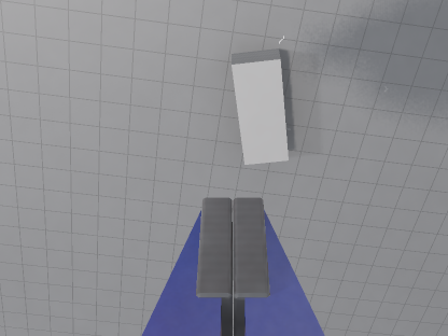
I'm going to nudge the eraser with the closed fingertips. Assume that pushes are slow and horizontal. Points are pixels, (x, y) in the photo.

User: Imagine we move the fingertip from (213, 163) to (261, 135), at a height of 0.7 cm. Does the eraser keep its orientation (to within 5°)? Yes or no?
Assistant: No
